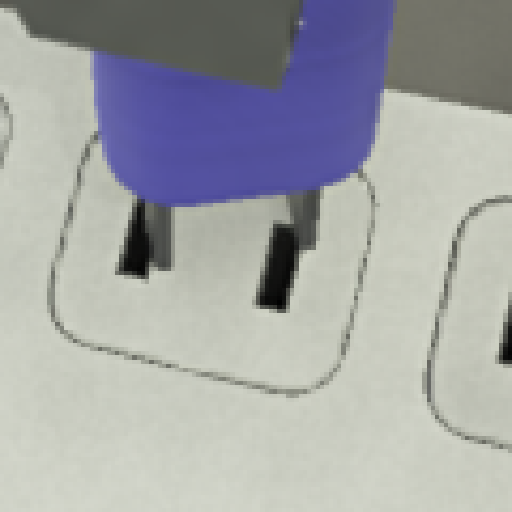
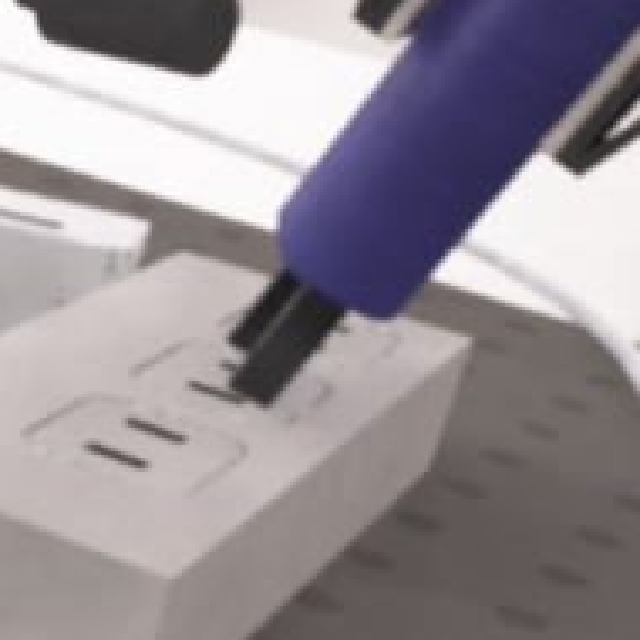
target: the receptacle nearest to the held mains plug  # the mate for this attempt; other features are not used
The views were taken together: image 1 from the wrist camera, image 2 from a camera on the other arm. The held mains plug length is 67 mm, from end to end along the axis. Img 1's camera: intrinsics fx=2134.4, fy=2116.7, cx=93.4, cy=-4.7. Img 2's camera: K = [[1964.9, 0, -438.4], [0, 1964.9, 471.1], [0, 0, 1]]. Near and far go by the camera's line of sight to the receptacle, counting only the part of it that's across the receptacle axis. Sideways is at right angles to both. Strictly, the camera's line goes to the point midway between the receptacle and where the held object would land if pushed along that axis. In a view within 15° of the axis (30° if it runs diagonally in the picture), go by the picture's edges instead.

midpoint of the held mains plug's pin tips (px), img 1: [229, 232]
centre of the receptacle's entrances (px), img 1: [210, 251]
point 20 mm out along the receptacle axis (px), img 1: [186, 207]
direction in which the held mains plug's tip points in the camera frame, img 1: [0.03, 0.61, 0.79]
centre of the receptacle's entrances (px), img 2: [232, 382]
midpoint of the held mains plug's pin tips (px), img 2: [245, 373]
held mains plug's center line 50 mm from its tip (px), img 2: [495, 67]
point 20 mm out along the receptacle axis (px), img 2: [273, 243]
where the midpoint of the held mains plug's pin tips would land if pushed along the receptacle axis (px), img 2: [240, 388]
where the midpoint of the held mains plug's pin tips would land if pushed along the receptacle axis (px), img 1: [231, 236]

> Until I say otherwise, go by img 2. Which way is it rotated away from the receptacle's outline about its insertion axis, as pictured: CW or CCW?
CCW

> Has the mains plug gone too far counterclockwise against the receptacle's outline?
Yes

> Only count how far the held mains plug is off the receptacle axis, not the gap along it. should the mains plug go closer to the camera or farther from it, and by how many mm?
farther from the camera, 1.9 mm

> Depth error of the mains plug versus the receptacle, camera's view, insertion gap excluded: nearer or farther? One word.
nearer

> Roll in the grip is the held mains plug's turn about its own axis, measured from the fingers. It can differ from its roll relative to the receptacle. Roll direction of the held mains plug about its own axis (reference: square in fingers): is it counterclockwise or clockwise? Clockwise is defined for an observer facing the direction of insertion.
counterclockwise

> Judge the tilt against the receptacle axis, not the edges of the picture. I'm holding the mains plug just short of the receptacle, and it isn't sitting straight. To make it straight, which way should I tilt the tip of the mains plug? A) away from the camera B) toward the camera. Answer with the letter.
B

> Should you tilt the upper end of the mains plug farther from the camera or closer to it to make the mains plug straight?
farther
